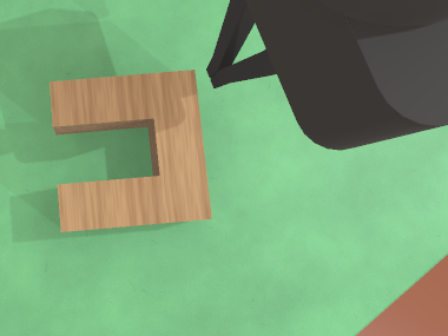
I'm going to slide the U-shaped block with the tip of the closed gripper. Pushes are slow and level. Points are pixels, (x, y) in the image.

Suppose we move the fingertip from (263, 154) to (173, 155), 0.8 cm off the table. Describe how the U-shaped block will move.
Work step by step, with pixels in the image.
In the image, it goes mostly left.
The center of mass is at (135, 151).
The push's line passes through the center of mass.
Pushing left, through the center of mass, slides it with almost no turn.
Answer: It slides along with almost no turn.
